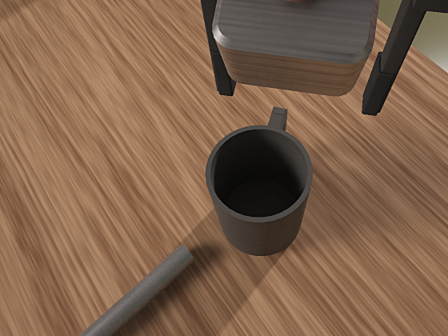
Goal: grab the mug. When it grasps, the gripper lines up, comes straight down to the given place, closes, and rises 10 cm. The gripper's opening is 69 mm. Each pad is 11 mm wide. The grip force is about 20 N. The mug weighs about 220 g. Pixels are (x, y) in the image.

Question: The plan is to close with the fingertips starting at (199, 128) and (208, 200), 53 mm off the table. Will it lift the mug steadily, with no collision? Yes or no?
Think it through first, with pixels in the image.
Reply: Way in: a finger hits the mug at (209, 178).
Answer: No
